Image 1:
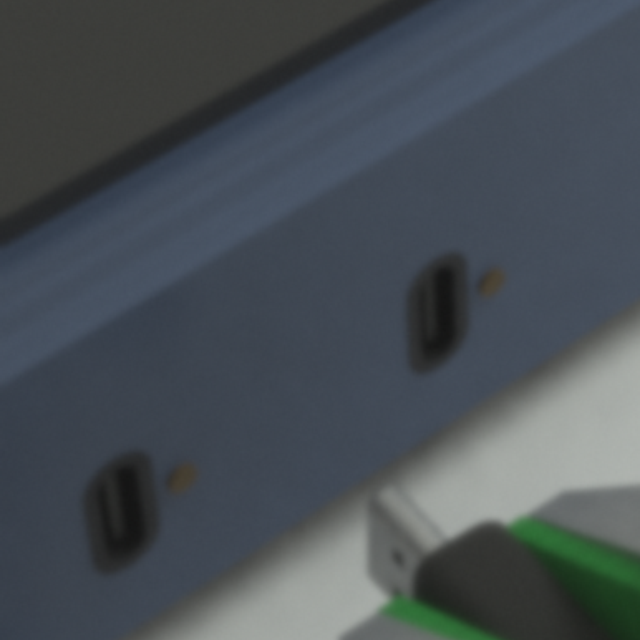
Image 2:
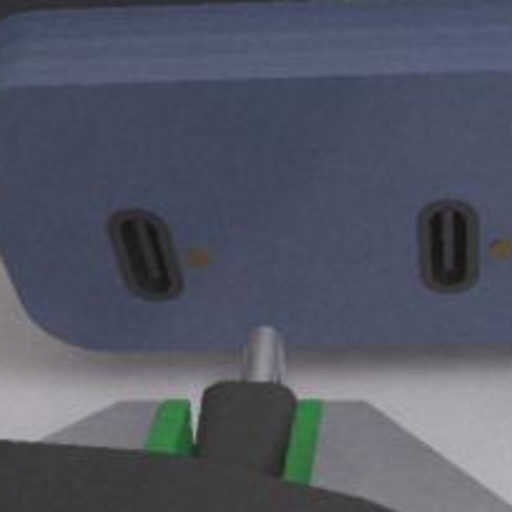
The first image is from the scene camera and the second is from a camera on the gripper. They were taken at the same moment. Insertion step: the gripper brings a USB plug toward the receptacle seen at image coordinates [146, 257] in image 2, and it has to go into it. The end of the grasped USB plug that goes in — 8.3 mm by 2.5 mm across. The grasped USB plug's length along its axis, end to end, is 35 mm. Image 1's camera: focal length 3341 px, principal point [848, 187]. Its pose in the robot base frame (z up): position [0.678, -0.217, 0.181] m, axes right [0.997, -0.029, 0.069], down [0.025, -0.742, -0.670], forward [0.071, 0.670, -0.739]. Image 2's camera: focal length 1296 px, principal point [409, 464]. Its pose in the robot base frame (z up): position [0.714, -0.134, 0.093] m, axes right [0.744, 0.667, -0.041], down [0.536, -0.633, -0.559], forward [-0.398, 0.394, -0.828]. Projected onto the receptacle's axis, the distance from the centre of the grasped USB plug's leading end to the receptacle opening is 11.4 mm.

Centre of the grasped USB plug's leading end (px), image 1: [382, 530]
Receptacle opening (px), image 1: [121, 513]
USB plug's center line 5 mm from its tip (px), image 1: [432, 585]
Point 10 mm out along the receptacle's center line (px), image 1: [223, 619]
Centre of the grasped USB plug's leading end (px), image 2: [268, 361]
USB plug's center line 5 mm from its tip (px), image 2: [261, 416]
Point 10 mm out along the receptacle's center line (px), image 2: [131, 356]
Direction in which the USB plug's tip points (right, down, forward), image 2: [0.04, -0.83, 0.56]
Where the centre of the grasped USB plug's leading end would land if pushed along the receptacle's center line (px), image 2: [277, 246]
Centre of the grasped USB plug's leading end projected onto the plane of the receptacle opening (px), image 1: [264, 414]
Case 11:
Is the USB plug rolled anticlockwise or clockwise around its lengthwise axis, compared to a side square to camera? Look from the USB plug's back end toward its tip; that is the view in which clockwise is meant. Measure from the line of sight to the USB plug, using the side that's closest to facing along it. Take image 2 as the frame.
Anticlockwise
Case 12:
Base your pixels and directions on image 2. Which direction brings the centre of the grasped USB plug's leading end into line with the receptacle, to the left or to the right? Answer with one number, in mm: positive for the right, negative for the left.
-10.0
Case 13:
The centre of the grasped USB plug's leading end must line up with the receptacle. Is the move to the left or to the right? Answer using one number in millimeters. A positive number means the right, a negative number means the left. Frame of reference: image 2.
-10.0
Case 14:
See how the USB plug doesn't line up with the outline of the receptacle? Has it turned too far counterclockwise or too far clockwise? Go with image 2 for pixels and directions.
clockwise
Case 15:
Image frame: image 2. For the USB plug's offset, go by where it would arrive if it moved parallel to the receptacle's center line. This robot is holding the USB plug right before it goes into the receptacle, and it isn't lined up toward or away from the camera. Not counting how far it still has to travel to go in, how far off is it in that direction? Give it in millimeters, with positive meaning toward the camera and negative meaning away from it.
+3.3 mm
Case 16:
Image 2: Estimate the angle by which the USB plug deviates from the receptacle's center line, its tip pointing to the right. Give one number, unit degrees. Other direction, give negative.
2
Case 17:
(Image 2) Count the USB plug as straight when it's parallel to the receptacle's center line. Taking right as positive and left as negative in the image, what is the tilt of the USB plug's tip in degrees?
2°
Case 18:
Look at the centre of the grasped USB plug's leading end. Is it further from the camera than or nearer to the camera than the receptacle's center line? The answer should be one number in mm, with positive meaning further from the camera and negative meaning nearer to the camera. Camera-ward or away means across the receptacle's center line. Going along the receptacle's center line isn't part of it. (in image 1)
3.1
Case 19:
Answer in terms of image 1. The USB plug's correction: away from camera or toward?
Toward the camera.
